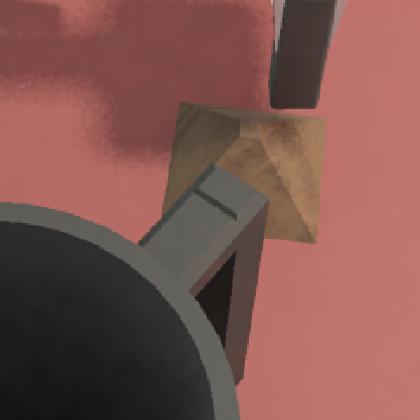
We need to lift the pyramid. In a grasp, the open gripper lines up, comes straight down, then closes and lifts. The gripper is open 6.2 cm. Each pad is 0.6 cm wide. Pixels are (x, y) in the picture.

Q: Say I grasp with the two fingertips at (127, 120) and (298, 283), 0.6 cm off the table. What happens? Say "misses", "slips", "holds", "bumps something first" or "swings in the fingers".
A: slips
